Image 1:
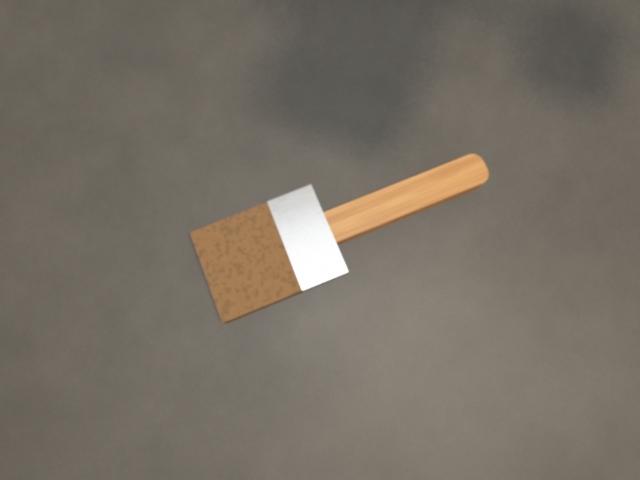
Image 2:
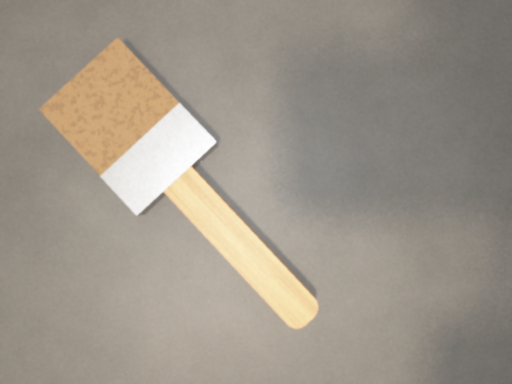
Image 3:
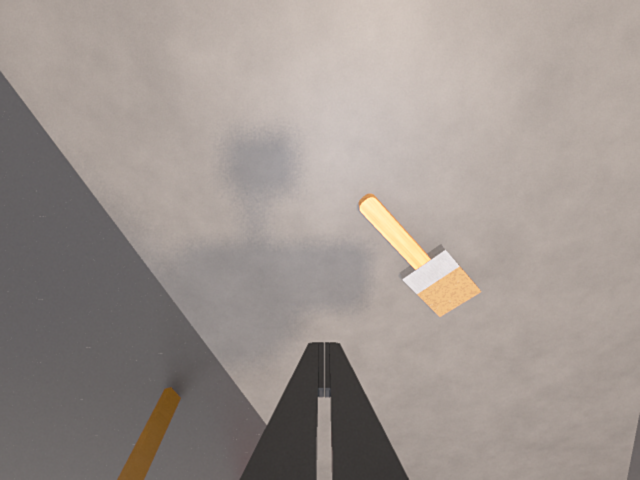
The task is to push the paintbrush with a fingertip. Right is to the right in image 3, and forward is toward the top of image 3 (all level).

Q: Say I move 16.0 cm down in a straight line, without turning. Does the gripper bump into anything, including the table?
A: No
